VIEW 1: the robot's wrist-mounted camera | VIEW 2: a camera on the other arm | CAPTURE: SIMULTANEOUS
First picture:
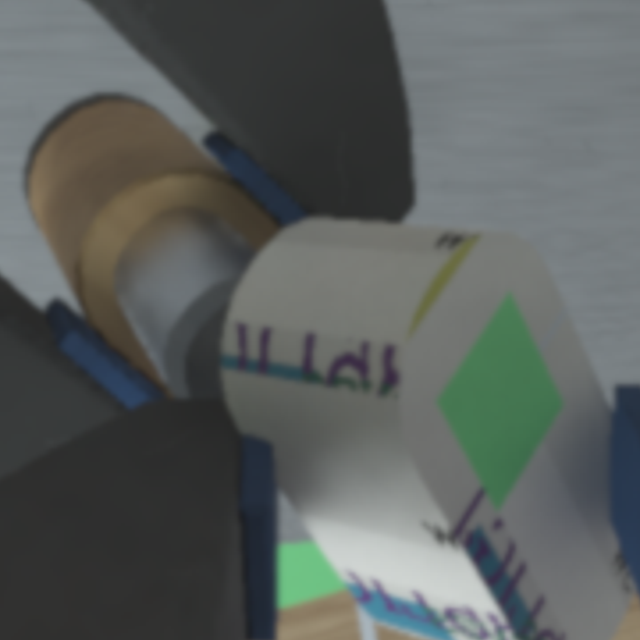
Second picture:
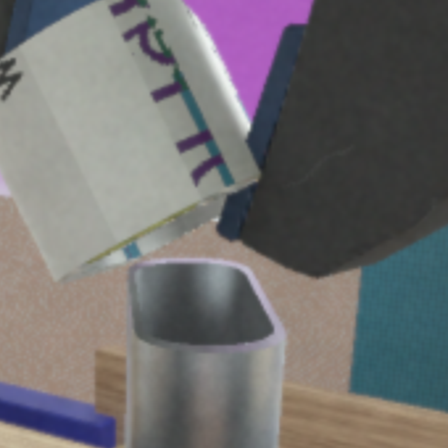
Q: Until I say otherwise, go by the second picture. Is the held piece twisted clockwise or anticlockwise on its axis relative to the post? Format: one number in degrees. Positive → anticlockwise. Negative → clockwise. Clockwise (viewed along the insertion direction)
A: -11
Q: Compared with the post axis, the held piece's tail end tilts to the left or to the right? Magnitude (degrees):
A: 28° left
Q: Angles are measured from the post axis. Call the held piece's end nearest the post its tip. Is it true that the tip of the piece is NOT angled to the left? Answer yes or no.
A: yes
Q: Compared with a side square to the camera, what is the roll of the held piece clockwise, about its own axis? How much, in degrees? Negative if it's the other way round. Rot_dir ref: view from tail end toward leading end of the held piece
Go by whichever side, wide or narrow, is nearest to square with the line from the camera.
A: 8
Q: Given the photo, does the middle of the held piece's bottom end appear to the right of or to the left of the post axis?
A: left
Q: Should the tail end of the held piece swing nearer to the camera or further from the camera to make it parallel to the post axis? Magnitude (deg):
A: 14° nearer
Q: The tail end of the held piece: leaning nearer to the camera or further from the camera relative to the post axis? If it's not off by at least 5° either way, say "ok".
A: further
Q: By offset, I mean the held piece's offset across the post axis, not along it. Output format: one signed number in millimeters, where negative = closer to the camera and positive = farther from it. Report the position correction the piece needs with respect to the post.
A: 1.1
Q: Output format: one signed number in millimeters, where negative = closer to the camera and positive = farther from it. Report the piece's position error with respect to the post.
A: -1.1
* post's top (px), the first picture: [326, 428]
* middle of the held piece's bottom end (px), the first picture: [364, 434]
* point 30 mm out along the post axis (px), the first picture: [463, 597]
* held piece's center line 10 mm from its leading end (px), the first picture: [463, 454]
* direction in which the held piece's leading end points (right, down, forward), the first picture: [-0.71, -0.13, 0.69]
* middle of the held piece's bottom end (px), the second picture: [178, 229]
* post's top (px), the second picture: [198, 298]
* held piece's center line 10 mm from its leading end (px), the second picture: [130, 132]
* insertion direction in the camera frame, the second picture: [0.01, 0.91, 0.41]
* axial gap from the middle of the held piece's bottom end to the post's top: 6.9 mm
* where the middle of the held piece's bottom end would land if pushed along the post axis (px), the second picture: [176, 300]
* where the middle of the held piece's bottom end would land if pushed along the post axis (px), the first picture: [337, 403]
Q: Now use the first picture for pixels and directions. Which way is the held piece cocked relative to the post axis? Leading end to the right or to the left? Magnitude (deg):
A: 30° left
